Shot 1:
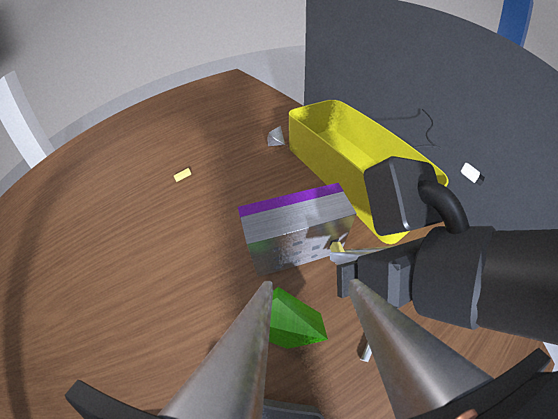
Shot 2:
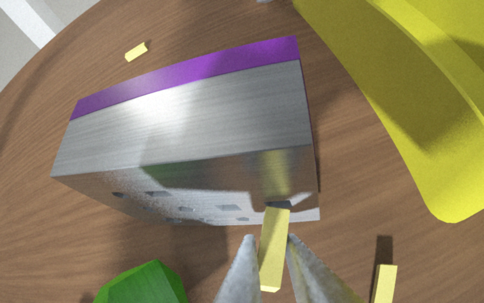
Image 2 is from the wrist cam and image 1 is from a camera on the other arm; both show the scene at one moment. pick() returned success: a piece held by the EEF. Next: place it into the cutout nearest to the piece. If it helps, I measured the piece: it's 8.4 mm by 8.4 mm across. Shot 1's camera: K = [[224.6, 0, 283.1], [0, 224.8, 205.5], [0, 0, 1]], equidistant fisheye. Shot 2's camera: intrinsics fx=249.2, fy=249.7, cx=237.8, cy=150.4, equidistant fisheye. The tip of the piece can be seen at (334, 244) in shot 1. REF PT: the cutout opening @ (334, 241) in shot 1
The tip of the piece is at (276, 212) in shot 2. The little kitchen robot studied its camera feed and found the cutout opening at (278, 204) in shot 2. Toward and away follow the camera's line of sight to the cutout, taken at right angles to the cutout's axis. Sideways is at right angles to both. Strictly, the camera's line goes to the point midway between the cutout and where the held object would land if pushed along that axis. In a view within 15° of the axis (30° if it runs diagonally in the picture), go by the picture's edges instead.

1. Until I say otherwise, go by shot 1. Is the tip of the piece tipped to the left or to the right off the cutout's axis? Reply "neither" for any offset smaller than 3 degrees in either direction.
neither
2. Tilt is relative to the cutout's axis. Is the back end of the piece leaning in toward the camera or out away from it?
toward
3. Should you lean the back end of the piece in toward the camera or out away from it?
away
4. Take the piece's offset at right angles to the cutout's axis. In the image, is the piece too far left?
Yes
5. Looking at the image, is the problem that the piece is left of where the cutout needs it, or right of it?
It's left of it.
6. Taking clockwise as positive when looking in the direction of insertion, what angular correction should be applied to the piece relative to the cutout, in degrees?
-18°
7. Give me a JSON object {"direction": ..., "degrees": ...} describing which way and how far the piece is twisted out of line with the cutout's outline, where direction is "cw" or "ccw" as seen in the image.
{"direction": "cw", "degrees": 18}
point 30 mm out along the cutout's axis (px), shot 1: (346, 267)
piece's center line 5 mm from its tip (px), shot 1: (336, 248)
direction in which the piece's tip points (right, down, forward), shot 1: [-0.19, -0.62, 0.76]
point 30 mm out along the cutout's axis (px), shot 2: (278, 287)
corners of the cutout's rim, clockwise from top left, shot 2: (262, 202), (289, 200), (292, 207), (268, 209)
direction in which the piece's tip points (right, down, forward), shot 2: [0.19, -0.77, 0.61]
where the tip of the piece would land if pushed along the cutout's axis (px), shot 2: (276, 204)
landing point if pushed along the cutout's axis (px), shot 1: (333, 242)
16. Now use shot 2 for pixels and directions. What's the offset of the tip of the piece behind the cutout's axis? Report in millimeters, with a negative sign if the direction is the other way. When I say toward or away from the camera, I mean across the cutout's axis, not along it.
0
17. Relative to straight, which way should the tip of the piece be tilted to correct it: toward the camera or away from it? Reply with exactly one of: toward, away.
toward
